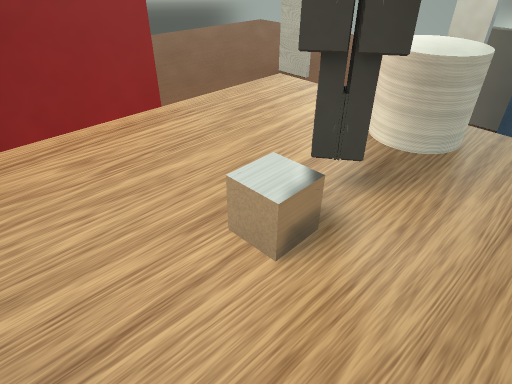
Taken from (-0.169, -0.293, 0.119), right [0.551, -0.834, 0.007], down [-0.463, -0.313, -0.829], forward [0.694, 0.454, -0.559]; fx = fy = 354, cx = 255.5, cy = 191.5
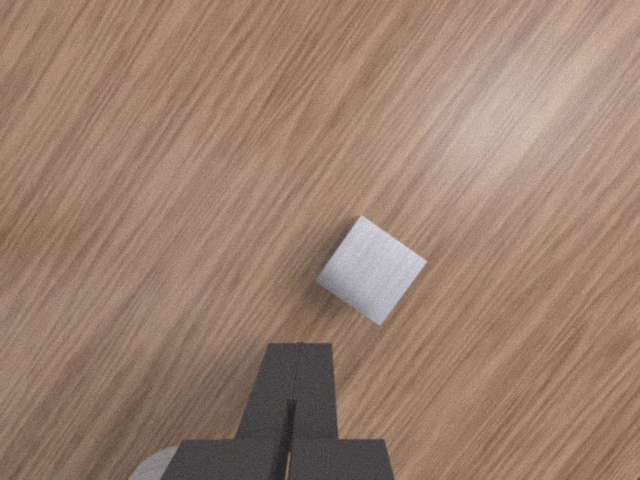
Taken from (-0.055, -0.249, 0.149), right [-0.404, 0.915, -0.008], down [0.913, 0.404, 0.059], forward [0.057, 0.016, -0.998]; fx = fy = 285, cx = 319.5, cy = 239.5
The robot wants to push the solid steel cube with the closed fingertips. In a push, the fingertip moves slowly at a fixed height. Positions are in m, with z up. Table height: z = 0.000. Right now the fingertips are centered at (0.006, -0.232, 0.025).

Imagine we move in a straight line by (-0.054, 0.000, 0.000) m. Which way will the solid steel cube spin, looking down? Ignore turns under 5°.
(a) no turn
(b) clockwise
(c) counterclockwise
b

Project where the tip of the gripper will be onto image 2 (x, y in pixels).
(351, 252)

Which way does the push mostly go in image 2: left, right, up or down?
up
